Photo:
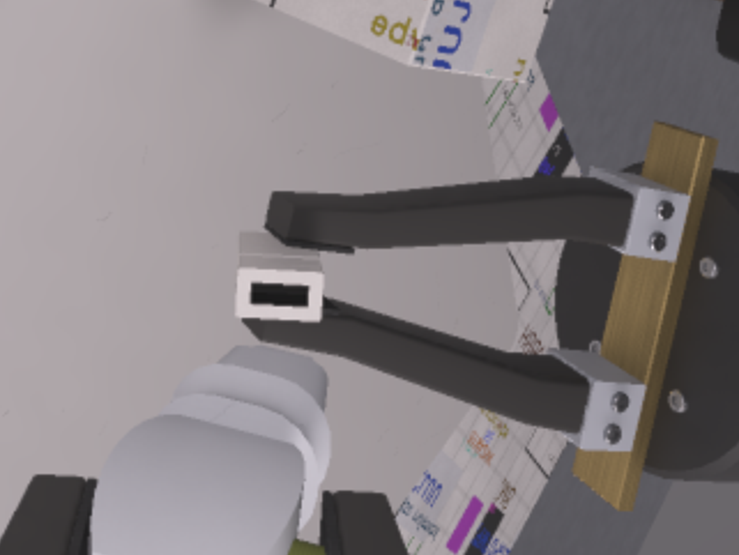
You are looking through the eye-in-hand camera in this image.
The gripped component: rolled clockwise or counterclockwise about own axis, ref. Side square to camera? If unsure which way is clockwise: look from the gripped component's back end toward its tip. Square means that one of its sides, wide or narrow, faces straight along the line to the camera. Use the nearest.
counterclockwise

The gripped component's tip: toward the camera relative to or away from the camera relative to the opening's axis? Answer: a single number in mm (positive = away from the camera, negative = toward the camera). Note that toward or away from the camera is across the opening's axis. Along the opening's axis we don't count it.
0.1

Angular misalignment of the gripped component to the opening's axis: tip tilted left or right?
right

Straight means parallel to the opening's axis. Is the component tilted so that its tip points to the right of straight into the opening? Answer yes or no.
yes
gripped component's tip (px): [284, 360]
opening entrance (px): [279, 294]
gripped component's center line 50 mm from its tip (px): [198, 532]
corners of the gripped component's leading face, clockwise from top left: [260, 344], [311, 356], [308, 375], [258, 363]
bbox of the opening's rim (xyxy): [249, 281, 309, 307]
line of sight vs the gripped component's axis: 29°
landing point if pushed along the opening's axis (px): [279, 295]
